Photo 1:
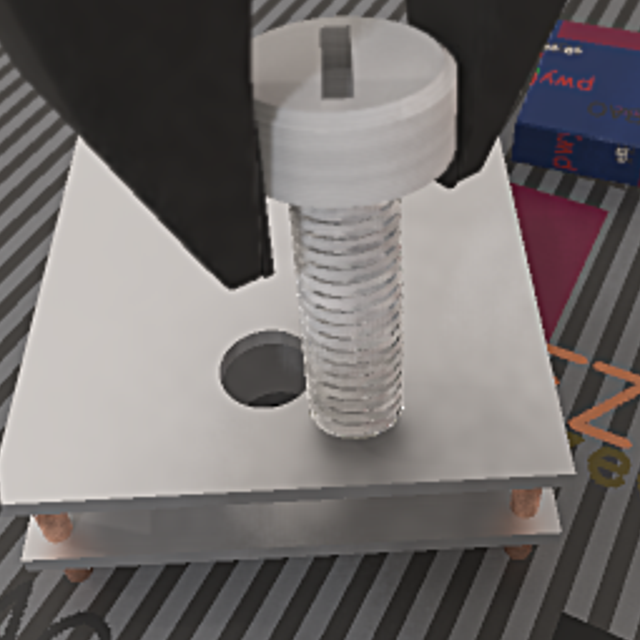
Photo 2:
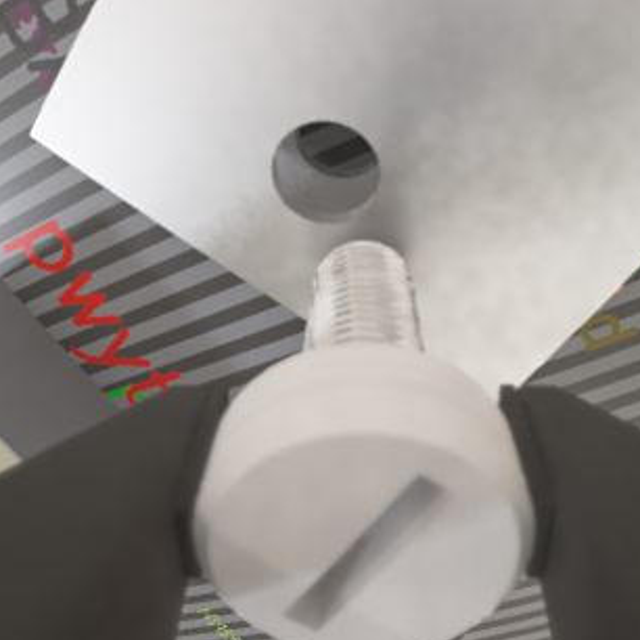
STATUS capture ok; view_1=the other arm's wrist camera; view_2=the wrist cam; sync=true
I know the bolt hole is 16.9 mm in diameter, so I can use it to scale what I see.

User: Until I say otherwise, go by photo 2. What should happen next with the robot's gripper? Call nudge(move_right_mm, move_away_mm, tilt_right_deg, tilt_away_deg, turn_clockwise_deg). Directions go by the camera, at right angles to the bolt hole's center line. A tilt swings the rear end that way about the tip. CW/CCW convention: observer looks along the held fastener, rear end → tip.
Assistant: nudge(-10.4, -15.5, -4, 9, 0)
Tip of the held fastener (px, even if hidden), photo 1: (356, 405)
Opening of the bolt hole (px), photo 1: (267, 367)
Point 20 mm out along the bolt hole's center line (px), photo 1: (254, 292)
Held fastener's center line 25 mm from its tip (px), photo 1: (349, 287)
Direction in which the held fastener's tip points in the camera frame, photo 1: [0.05, 0.80, 0.59]
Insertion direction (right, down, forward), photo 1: [0.05, 0.70, 0.72]
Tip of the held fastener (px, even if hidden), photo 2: (363, 286)
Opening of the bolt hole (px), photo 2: (325, 173)
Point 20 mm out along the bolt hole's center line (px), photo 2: (303, 231)
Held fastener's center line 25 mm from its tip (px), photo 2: (363, 361)
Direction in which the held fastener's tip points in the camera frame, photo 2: [0.00, -0.34, 0.94]
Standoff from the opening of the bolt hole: 3.0 mm
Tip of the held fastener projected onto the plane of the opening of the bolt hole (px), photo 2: (365, 277)
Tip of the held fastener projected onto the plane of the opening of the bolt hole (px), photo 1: (356, 415)
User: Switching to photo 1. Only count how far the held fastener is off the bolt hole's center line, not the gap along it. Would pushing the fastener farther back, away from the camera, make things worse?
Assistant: No
